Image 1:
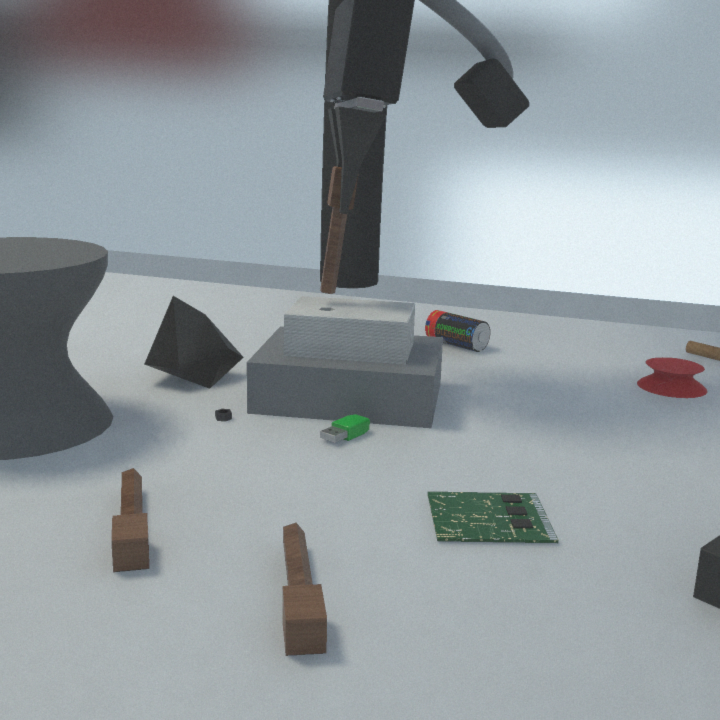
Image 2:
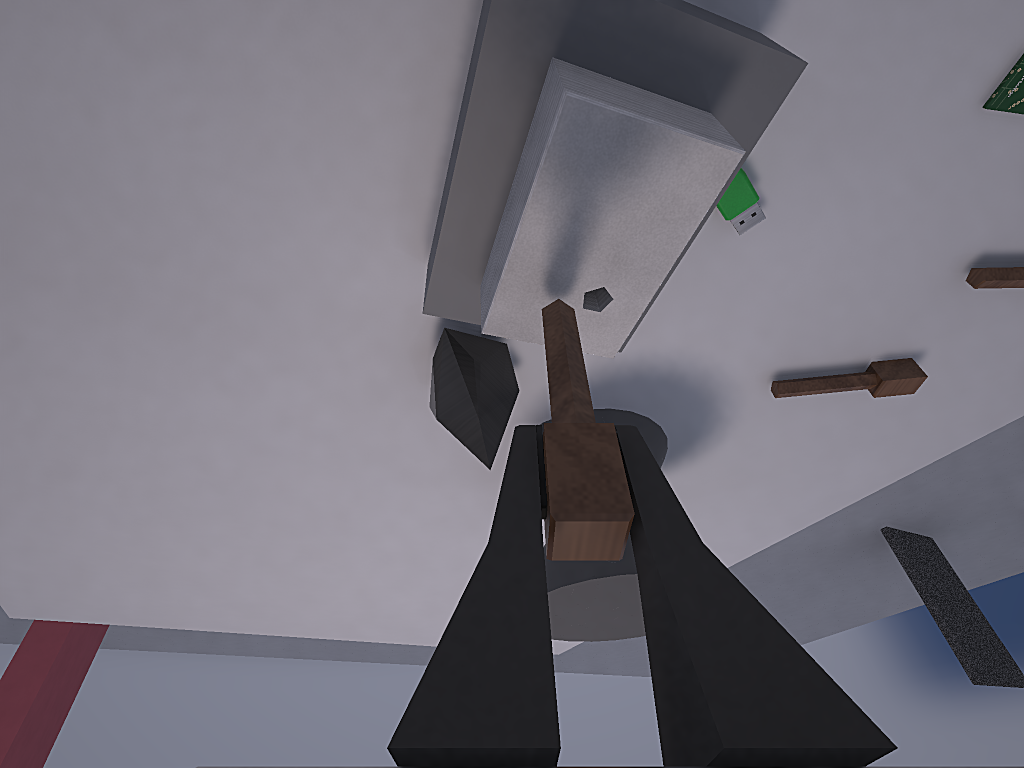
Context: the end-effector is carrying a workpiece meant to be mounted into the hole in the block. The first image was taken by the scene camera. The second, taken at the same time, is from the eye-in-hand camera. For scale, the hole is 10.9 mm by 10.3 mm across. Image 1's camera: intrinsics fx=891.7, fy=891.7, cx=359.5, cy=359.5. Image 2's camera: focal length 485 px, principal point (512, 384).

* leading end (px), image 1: (327, 292)
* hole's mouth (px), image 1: (326, 309)
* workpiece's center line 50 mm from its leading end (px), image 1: (338, 219)
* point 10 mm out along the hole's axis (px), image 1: (327, 294)
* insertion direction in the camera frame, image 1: [-0.03, 0.96, 0.29]
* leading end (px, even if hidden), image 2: (557, 312)
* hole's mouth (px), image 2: (597, 300)
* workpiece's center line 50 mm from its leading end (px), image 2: (572, 419)
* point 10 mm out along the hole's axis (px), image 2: (602, 319)
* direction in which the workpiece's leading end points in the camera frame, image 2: [0.00, -0.64, 0.77]
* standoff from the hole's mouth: 7.9 mm
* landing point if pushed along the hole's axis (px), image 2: (554, 297)
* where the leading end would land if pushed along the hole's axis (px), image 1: (326, 304)

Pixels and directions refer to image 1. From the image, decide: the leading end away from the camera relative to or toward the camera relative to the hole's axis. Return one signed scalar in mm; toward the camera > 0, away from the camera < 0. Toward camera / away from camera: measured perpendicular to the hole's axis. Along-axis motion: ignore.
-14.7

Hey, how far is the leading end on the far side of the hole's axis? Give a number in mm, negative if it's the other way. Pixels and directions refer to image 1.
14.7

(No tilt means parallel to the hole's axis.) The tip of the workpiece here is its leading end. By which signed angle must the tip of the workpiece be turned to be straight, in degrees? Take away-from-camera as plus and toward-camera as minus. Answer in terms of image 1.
+4.1°

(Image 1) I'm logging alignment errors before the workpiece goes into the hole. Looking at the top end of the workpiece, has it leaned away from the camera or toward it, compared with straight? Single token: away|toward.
away

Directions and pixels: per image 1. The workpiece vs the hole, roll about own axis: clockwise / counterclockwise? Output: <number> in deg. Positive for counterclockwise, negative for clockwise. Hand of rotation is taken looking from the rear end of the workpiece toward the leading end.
17.0

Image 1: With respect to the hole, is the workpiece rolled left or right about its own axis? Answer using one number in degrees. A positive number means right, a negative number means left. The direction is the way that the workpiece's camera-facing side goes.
17.0

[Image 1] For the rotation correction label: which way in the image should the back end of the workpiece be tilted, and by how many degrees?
Left, 7.5°
